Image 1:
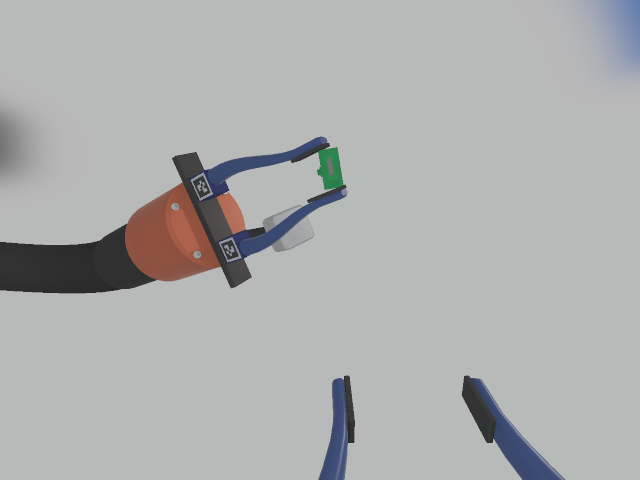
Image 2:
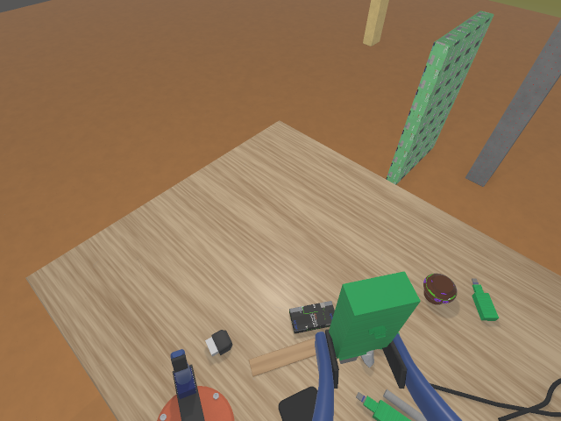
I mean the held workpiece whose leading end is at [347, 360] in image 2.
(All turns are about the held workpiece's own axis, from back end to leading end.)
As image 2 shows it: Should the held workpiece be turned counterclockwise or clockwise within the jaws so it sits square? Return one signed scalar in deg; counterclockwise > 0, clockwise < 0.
-13
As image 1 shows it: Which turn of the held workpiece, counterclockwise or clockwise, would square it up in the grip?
Counterclockwise
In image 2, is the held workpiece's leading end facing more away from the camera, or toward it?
Away
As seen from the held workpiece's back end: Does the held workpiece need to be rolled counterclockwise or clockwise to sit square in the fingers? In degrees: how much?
13 deg clockwise
